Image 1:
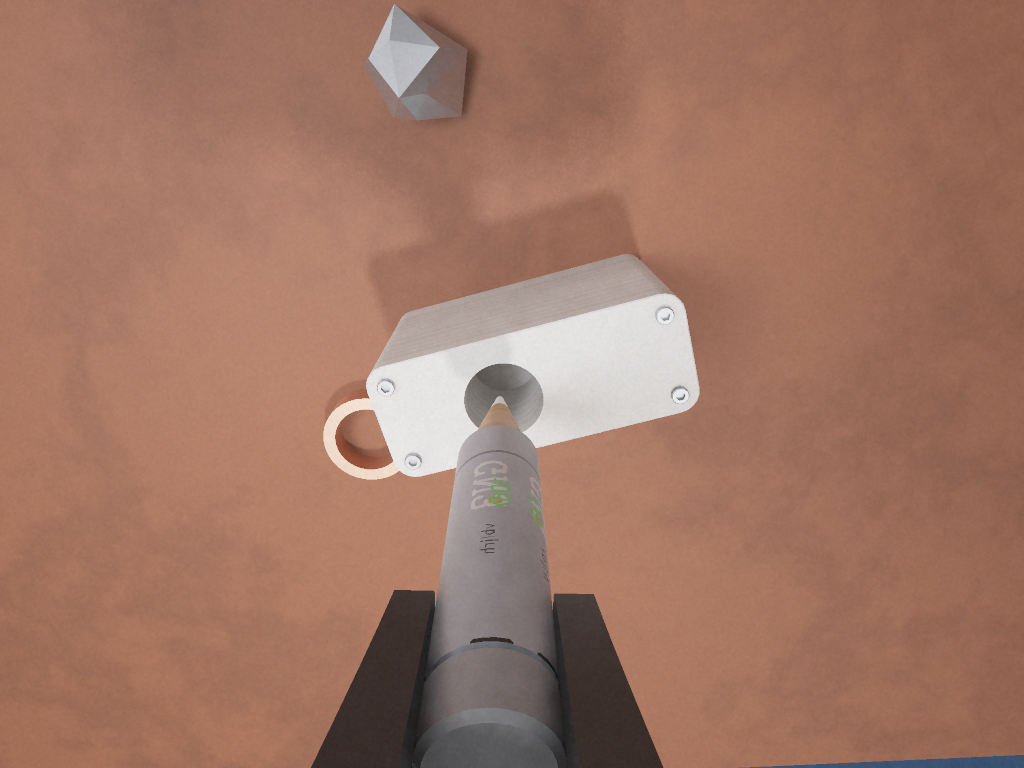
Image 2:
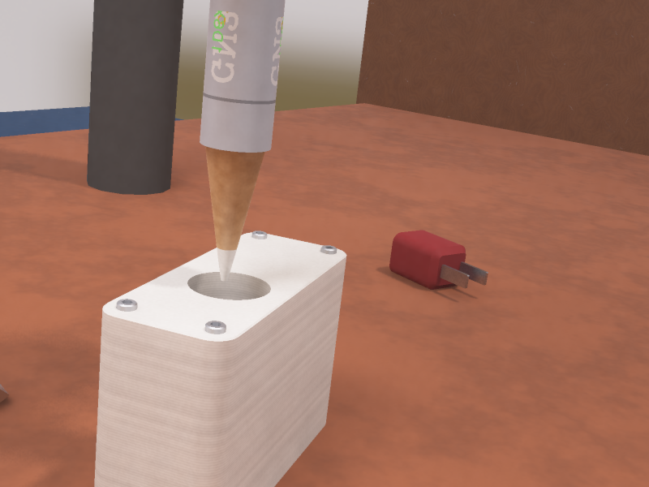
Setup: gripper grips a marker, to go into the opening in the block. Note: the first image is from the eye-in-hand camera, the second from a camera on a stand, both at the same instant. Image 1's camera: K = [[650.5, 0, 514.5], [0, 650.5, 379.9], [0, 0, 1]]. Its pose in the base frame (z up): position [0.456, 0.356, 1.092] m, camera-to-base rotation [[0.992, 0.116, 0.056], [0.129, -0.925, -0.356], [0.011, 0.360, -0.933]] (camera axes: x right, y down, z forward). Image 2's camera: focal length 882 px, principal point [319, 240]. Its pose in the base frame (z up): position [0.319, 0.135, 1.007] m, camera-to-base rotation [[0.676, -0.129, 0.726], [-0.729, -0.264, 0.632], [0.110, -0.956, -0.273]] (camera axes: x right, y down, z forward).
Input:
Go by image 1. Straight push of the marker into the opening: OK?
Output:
Yes. It's lined up and straight, so guide it straight in.
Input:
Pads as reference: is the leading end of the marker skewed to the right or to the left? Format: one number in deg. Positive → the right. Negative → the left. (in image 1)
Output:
0
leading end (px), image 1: [499, 399]
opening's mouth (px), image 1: [503, 400]
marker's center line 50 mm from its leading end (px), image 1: [497, 500]
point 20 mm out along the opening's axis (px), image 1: [503, 433]
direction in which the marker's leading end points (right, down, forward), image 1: [-0.01, -0.36, 0.93]
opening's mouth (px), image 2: [229, 285]
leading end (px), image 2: [224, 280]
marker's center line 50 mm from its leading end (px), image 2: [241, 80]
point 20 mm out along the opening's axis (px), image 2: [236, 208]
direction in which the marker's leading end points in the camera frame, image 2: [-0.11, 0.96, 0.27]
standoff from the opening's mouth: 1.3 mm
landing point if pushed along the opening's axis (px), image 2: [223, 285]
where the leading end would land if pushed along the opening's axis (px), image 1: [499, 397]
